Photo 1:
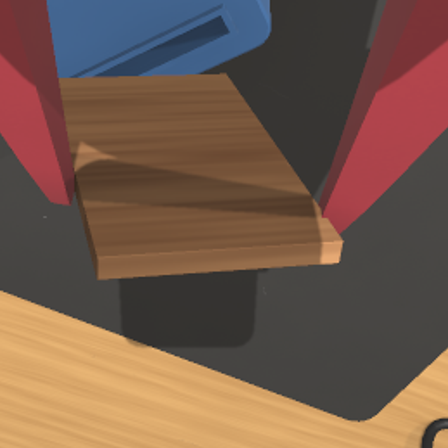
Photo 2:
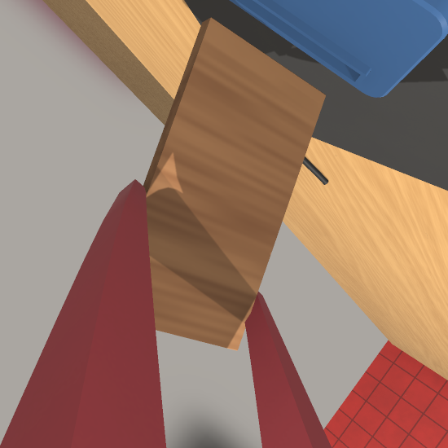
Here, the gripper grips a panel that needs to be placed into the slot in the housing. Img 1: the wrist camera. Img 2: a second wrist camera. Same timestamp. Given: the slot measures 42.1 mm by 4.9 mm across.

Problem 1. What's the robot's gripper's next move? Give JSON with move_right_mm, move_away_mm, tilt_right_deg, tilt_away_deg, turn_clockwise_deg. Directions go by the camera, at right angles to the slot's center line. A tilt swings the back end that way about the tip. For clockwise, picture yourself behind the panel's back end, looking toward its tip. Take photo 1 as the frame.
{"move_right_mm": 0.9, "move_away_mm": -0.9, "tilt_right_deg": -13, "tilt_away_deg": 11, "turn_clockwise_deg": -32}

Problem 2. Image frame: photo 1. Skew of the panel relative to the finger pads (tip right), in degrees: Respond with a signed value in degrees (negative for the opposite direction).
-18

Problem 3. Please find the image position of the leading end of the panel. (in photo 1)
x=139, y=84

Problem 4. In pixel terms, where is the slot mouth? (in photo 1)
x=147, y=61

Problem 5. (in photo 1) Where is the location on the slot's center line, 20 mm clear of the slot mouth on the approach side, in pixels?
x=140, y=105

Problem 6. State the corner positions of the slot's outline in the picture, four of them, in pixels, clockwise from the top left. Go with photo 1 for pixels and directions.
x=69, y=87, x=220, y=15, x=230, y=32, x=79, y=103

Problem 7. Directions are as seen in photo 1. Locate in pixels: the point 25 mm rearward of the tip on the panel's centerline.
x=160, y=128

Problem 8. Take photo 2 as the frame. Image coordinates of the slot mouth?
x=293, y=34

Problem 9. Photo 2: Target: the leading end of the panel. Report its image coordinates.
x=268, y=60

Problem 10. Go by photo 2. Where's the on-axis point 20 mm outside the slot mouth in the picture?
x=250, y=92

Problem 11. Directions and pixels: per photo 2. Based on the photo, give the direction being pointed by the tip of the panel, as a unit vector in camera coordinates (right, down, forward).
[0.33, -0.94, 0.05]

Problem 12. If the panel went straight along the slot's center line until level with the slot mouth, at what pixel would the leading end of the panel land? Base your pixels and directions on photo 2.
x=289, y=31

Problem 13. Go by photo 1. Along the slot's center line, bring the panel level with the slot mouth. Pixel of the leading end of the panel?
x=142, y=63
